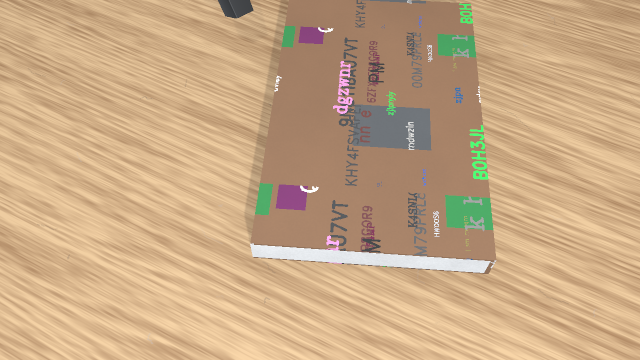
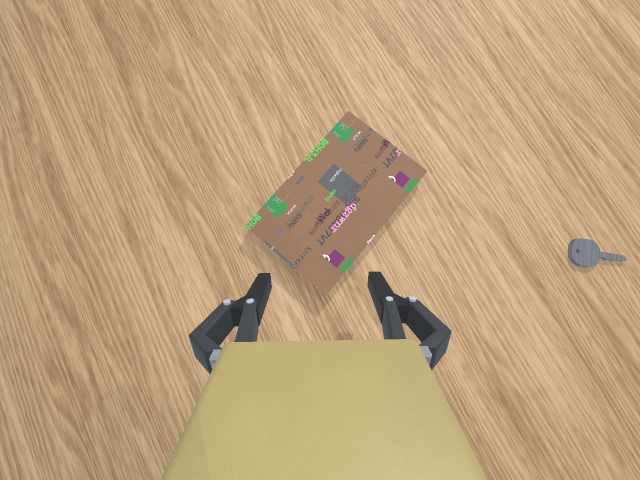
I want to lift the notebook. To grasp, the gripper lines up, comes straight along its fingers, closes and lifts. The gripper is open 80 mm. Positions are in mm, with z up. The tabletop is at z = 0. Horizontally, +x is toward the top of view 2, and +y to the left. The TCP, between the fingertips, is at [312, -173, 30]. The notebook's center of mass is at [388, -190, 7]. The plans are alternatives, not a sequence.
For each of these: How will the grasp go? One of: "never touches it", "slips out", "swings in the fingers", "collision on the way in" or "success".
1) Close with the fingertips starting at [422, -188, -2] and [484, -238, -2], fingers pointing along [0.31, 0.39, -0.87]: collision on the way in
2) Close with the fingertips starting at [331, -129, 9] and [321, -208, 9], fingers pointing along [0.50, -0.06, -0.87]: slips out
